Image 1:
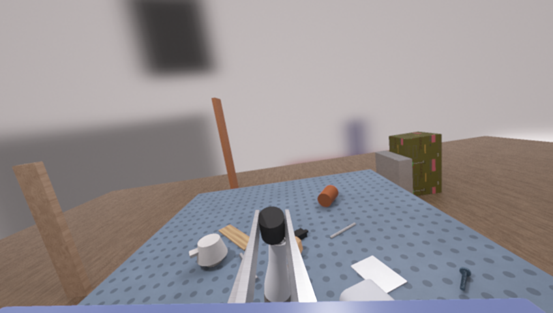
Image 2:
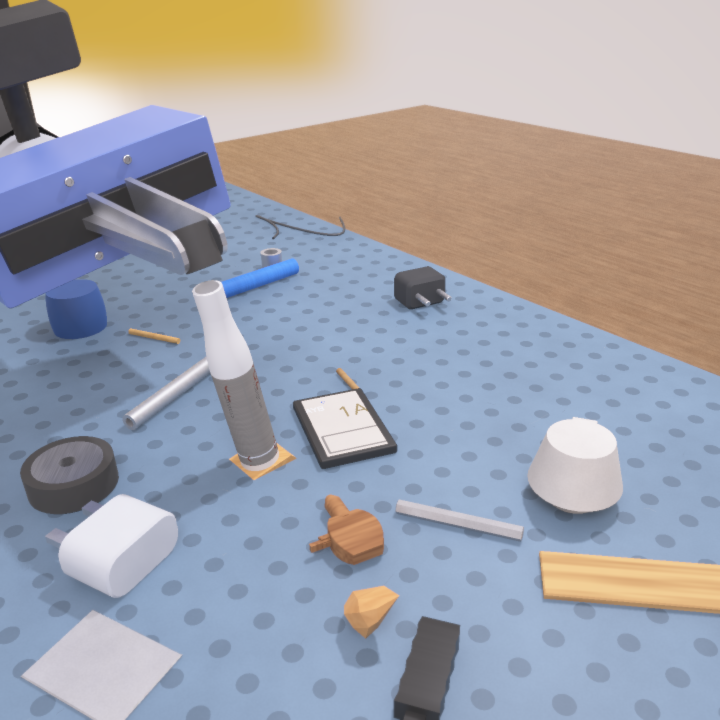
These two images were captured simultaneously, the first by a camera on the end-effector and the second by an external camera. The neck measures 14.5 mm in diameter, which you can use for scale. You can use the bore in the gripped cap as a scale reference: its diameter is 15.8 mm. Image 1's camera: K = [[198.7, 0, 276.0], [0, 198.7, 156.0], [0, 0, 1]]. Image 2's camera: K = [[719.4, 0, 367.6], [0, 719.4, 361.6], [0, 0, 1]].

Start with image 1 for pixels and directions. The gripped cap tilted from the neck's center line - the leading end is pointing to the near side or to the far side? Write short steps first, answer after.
If it were straight, the gripped cap would be seen about 58° from end-on
It's seen about 34° from end-on
Its rear end leans 58 - 34 = 24° to the near side, so its leading end points to the far side
Answer: Far side
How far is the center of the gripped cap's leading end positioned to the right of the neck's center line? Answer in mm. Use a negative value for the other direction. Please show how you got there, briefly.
Leading end at (273, 233), neck at (277, 240)
Gap along the axis ≈ 7.9 mm
Pushed straight on, it lands at (273, 243)
Its miss has a component of 4.6 px left
Scale that way ≈ 1.29 px/mm
Offset = 4.6 / 1.29 = 3.6 mm
Answer: -3.6
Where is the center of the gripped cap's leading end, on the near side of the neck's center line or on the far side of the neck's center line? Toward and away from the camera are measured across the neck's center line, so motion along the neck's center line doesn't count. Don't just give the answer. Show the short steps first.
Image 1: leading end at (273, 233), neck at (277, 240)
Image 2: leading end at (204, 267), neck at (207, 287)
Let g be the gap along the axis, d the offset away from image 1's camera, and s the offset to the right in image 1
s ≈ -3.6 mm
In image 1 it looks 4.5 mm out along the axis: 0.83 g + 0.56 d + 0.01 s = 4.5
In image 2 it looks 9.3 mm out along the axis: 0.89 g - 0.41 d - 0.18 s = 9.3
Solving: g = 8.0 mm, d = -3.7 mm
Answer: Near side
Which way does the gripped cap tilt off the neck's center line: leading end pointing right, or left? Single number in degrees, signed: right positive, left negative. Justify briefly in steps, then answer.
Leading end at (273, 233)
20 mm back along its center line: (271, 217)
If it were straight, that would be at (273, 209)
The difference has a component of 1.9 px left
At about 1.38 px/mm, that's 1.9 / 1.38 = 1.4 mm
Its rear end leans asin(1.4 / 20) = 4° that way, so its leading end points right
Answer: 4
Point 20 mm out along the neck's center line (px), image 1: (277, 216)
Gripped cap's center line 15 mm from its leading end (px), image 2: (192, 237)
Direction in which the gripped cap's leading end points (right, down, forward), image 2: [0.35, 0.91, 0.22]
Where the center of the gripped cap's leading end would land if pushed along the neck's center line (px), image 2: (209, 282)
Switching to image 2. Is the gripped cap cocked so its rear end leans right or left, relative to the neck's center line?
Left
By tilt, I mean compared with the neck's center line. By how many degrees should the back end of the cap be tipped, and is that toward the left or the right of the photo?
6°, toward the right.
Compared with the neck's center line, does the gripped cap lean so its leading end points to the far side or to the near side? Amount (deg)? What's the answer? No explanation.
24° to the near side
